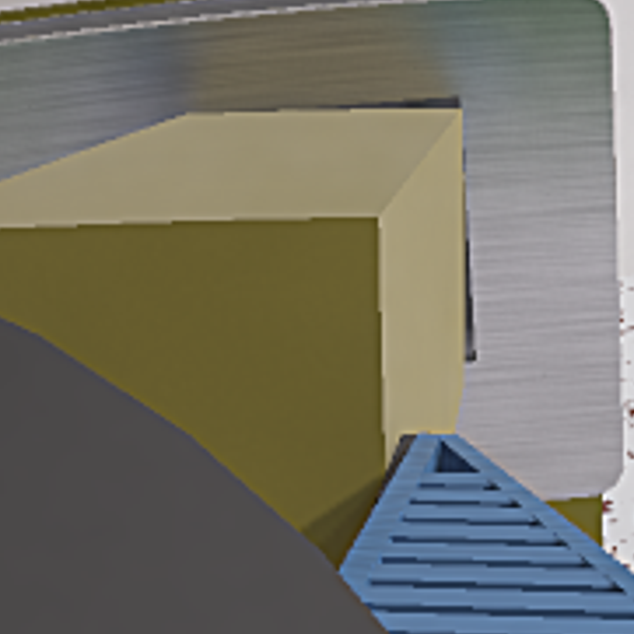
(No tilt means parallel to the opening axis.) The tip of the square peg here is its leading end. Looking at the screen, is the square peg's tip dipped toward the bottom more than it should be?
Yes
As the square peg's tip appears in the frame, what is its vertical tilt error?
Tip tilted down
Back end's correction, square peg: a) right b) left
a
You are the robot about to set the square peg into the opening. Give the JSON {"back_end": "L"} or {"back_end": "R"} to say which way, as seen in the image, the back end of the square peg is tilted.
{"back_end": "L"}
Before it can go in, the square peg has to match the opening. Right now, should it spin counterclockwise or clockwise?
counterclockwise
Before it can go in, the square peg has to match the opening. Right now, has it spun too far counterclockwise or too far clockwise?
clockwise
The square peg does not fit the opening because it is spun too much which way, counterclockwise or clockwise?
clockwise
